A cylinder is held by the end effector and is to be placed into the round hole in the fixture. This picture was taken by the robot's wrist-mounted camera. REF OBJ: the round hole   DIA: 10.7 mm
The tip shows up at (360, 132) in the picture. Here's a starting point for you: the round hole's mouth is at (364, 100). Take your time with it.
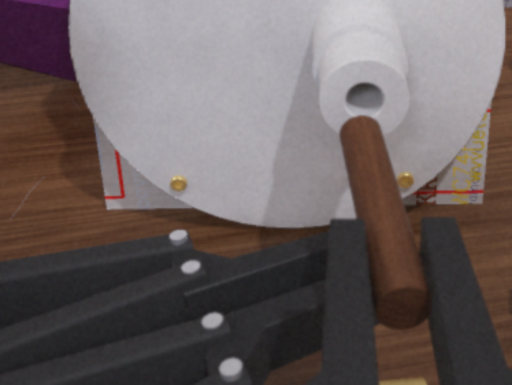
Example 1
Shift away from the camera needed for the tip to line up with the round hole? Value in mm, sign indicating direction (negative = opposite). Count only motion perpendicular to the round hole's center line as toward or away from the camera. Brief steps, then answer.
Tip at (360, 132), round hole at (364, 100)
Gap along the axis ≈ 25.1 mm
Pushed straight in, it lands at (354, 84)
Its miss has a component of 17.0 px towards the camera
Scale that way ≈ 3.2 px/mm
Offset = 17.0 / 3.2 = 5.3 mm
Final answer: 5.3

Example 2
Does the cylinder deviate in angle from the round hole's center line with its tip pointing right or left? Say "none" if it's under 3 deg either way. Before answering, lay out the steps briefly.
Tip at (360, 132)
50 mm back along its center line: (401, 296)
If it were straight, that would be at (377, 283)
The difference has a component of 22.7 px right
At about 5.65 px/mm, that's 22.7 / 5.65 = 4.0 mm
Its tail end leans asin(4.0 / 50) = 5° that way, so its tip points left
Final answer: Left

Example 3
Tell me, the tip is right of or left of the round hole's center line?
Left

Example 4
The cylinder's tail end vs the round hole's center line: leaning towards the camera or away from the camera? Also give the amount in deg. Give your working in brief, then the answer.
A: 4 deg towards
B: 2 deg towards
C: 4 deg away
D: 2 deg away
Tip at (360, 132)
50 mm back along its center line: (401, 296)
If it were straight, that would be at (377, 283)
The difference has a component of 16.9 px away from the camera
At about 4.42 px/mm, that's 16.9 / 4.42 = 3.8 mm
Its tail end leans asin(3.8 / 50) = 4° that way, so its tip points towards the camera
Final answer: C

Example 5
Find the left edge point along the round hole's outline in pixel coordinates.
(345, 103)

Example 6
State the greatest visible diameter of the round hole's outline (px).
39

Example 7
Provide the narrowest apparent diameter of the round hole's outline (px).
34

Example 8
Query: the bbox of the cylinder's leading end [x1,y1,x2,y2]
[339, 115, 381, 150]

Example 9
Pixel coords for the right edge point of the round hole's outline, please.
(383, 98)

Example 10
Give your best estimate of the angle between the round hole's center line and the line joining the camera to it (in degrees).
29
